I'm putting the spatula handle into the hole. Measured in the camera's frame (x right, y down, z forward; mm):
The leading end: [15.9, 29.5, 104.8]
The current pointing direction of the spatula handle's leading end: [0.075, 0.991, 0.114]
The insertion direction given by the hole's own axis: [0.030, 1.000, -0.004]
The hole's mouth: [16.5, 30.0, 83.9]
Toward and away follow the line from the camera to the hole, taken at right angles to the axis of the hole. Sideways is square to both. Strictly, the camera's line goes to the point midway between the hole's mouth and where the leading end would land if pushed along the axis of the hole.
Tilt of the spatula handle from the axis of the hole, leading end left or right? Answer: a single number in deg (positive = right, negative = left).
2
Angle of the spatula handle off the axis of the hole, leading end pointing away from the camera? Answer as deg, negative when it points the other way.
7
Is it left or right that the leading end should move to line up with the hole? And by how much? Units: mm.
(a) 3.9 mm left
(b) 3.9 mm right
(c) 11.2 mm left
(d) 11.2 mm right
b
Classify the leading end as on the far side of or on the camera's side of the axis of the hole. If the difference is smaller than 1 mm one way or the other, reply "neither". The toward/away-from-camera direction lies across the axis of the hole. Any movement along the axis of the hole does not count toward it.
far side
